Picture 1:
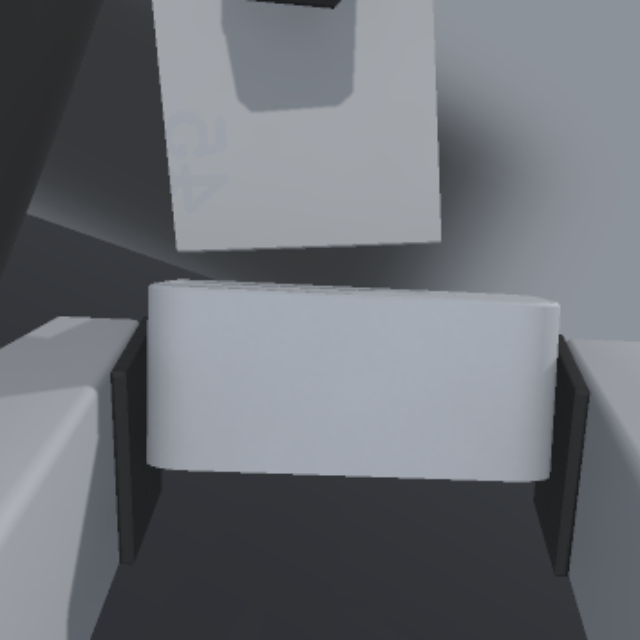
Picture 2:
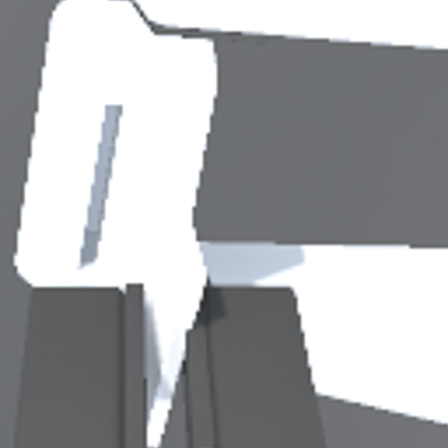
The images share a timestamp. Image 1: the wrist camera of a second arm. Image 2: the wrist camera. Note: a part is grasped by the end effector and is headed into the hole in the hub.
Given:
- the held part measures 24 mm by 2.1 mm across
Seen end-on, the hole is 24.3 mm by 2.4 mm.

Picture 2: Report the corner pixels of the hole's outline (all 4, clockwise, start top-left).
(105, 103), (123, 106), (95, 271), (77, 269)

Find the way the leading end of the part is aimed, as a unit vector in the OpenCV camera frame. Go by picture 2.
[-0.11, -0.46, 0.88]

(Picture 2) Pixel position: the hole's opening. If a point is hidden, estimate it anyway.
(100, 189)

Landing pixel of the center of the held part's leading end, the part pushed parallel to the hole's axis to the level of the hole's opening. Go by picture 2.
(140, 207)

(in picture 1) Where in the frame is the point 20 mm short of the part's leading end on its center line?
(295, 14)

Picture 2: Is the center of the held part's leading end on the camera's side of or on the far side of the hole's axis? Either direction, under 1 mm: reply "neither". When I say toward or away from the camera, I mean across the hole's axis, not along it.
far side

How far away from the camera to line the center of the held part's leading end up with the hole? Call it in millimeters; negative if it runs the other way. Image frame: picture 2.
-2.6

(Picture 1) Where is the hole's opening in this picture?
(329, 288)

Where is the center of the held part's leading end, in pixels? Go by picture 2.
(140, 219)

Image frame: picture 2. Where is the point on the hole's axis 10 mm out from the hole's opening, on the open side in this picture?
(99, 221)

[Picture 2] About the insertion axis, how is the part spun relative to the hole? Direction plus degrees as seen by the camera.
CW 3°

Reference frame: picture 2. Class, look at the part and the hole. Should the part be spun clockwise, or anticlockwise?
anticlockwise

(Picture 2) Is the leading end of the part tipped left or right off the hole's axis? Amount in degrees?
left, 6°

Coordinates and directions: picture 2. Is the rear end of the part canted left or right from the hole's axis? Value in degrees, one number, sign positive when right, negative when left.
6

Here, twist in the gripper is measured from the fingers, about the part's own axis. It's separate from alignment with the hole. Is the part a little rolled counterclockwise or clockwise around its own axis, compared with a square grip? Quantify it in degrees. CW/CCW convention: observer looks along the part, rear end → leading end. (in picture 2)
clockwise, 13°

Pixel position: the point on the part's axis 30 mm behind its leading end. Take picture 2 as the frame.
(170, 354)

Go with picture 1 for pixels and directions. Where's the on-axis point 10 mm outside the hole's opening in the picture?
(332, 183)

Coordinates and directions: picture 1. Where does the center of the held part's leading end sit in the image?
(310, 246)

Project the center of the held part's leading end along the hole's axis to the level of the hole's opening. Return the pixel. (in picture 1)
(309, 289)

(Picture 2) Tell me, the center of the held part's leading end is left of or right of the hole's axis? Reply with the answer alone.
right

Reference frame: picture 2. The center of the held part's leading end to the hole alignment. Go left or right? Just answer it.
left

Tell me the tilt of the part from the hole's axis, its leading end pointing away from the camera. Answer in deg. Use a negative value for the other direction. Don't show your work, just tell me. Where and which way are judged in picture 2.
-6
